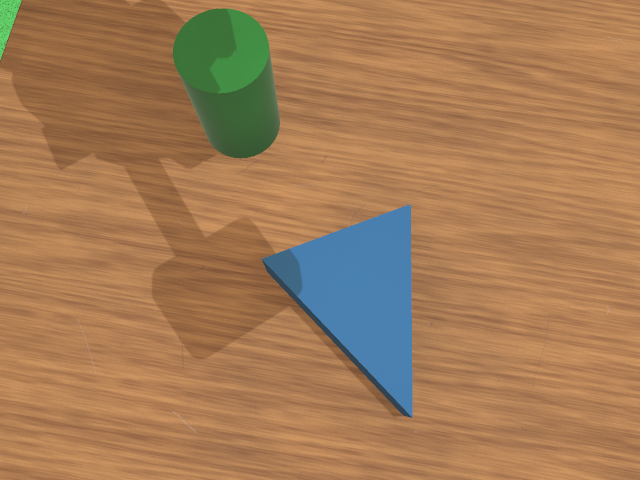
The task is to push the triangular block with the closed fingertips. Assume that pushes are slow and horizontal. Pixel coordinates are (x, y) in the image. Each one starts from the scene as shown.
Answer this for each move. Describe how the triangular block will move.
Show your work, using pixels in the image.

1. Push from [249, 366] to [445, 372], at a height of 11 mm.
Center of mass: [358, 295]
Looking along the push, its line passes 33 mm right of the center of mass.
Pushing on the right turns it counterclockwise.
Answer: It slides, and turns counterclockwise by about 35° (seen from above).

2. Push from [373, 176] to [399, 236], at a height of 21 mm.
Center of mass: [358, 295]
Looking along the push, its line passes 26 mm left of the center of mass.
Pushing on the left turns it clockwise.
Answer: It slides, and turns clockwise by about 20° (seen from above).

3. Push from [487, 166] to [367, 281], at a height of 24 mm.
Center of mass: [358, 295]
Looking along the push, its line passes 1 mm right of the center of mass.
The fingertip meets that side 45° from head-on, so it slides along it, and the force ends up right of the center of mass.
That turns it counterclockwise.
Answer: It slides, and turns counterclockwise by about 25° (seen from above).
